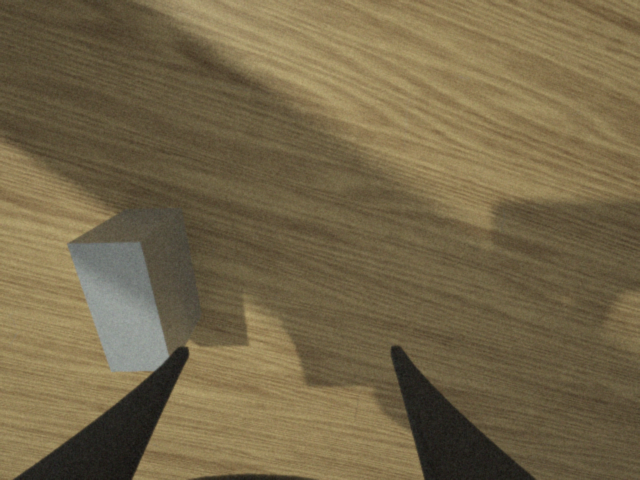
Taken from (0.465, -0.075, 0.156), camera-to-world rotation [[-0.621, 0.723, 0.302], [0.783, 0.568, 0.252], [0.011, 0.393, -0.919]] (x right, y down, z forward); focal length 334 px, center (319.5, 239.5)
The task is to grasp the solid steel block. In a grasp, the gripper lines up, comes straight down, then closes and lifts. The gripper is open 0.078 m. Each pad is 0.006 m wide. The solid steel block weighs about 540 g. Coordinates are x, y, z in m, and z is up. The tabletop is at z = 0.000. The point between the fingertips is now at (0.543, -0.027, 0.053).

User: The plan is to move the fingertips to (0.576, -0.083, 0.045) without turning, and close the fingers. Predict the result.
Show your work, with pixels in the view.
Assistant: Open fingertips: (26, 319) and (225, 319)
Their height above the table: 0.045 m
Way in: clear.
Between the pads: nothing. They close 0.004 m short of it.
Answer: The fingers miss it, and close on air.

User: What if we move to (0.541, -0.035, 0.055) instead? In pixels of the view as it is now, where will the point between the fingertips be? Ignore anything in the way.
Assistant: (275, 340)

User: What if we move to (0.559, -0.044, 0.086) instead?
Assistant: (203, 434)

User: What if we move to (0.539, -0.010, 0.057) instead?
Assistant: (331, 373)

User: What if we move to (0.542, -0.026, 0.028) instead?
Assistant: (295, 310)

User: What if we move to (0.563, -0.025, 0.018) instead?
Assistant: (273, 328)

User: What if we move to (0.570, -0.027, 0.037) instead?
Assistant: (257, 362)

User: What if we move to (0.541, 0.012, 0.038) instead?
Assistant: (362, 366)

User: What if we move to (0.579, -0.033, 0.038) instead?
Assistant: (234, 370)
